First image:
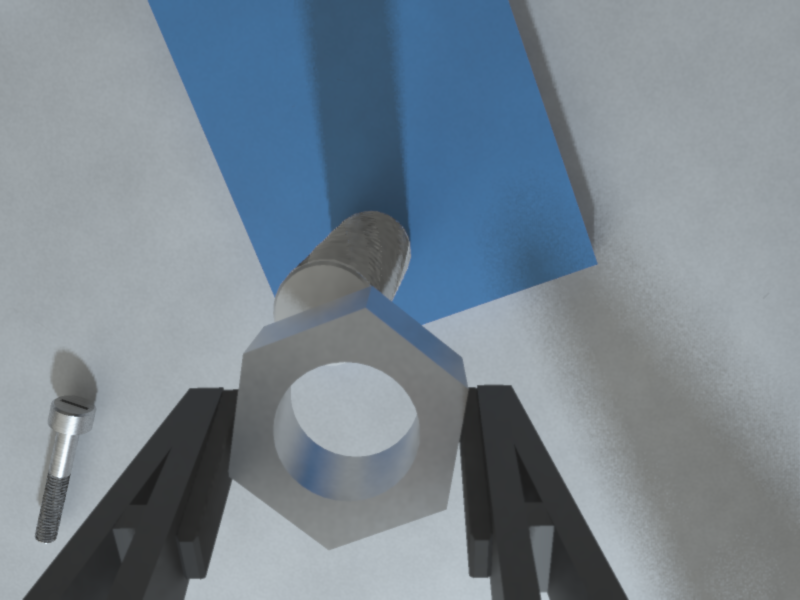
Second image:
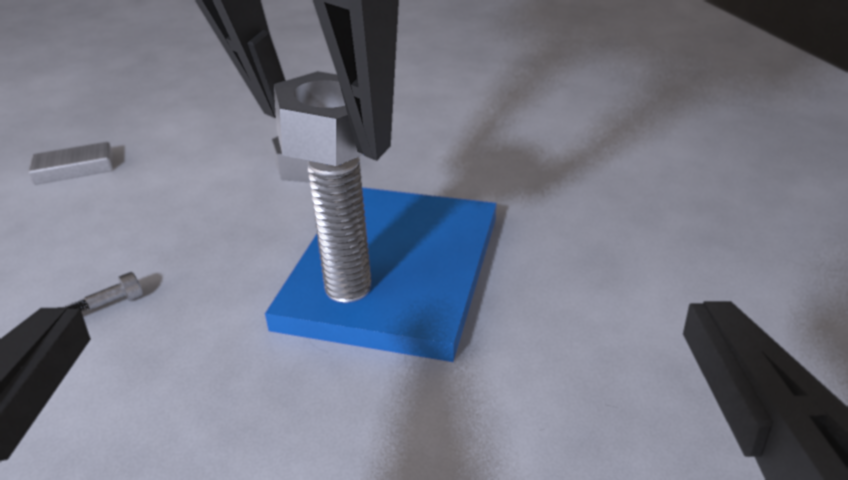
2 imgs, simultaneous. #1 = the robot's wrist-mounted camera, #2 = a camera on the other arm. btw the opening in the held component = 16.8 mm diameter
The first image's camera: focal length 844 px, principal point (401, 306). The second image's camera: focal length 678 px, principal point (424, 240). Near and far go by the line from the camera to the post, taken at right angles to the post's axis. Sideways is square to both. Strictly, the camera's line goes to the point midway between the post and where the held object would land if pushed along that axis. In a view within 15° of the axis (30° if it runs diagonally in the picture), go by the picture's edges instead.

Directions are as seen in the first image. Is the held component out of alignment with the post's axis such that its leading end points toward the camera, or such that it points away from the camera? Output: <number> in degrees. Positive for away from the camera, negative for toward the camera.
4.6
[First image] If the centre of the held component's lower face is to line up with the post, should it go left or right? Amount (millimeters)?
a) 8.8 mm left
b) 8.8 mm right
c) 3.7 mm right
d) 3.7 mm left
a
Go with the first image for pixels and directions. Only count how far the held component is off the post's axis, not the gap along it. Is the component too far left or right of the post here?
right
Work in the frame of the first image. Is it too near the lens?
No
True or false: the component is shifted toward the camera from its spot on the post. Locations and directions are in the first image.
False
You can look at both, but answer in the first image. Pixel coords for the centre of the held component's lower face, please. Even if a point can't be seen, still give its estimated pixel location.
(355, 395)
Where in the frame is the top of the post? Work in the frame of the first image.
(325, 315)
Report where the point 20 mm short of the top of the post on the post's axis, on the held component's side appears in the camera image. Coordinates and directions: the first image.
(294, 359)
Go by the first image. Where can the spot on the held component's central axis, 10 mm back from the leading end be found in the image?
(349, 422)
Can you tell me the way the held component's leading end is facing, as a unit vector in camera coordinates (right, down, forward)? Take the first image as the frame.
[0.02, -0.21, 0.98]
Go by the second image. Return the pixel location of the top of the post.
(333, 159)
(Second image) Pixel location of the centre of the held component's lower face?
(326, 139)
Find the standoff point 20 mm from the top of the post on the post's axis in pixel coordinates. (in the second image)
(326, 96)
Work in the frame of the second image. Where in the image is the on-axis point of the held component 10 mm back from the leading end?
(326, 106)
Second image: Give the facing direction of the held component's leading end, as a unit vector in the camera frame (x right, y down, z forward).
[-0.07, 0.80, 0.59]
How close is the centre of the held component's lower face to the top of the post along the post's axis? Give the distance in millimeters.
11.6 mm
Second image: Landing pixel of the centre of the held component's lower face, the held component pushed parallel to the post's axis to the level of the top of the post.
(331, 175)
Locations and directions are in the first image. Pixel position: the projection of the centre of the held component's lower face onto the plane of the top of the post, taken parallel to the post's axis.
(367, 367)
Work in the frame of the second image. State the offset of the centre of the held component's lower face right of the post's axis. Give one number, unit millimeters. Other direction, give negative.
-1.2
